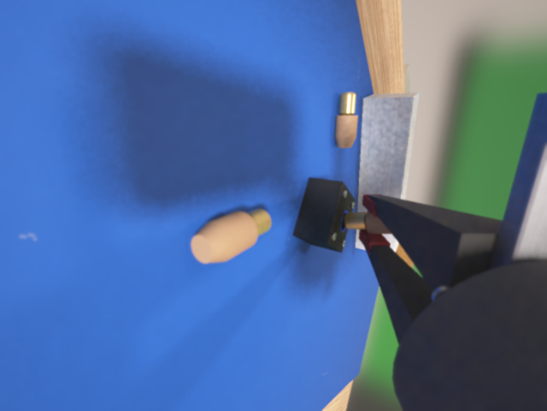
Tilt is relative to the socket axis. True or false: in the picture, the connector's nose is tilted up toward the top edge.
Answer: False

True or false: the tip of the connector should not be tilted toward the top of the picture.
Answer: False
